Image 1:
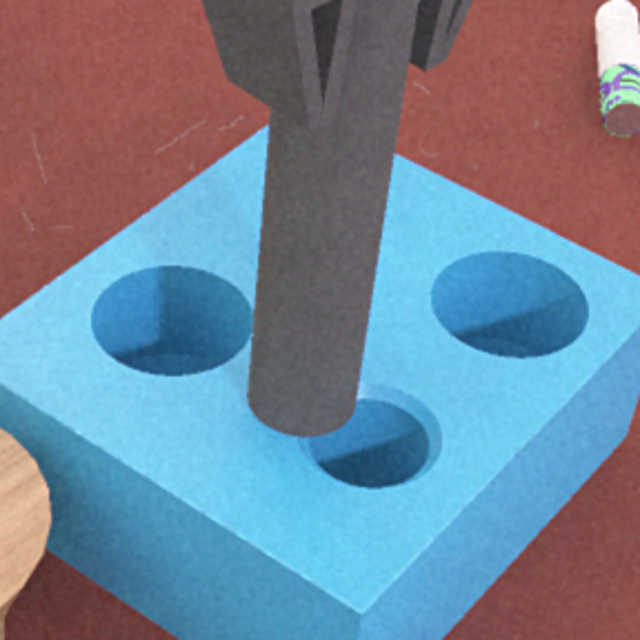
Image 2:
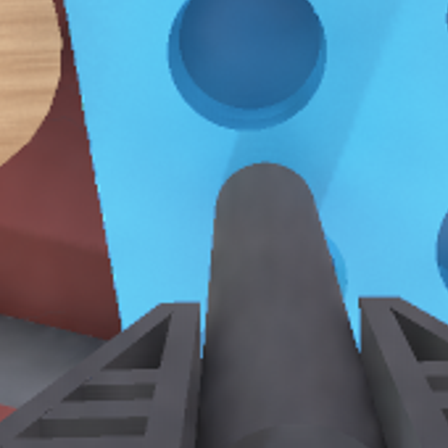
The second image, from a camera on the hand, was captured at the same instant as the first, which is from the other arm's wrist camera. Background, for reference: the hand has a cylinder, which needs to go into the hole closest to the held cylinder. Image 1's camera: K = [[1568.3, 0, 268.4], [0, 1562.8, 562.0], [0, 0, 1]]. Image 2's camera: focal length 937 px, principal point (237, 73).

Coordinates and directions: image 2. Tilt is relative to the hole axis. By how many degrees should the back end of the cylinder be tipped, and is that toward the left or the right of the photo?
2°, toward the left.
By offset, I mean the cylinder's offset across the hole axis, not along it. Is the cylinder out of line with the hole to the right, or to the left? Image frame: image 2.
left
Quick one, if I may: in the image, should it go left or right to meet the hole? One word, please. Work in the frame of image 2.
right
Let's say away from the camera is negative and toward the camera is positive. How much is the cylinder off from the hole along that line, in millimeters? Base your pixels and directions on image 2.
+13.2 mm
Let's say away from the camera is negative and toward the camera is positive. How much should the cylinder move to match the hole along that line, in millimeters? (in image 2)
-13.2 mm
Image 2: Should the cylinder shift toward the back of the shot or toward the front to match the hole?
Toward the back
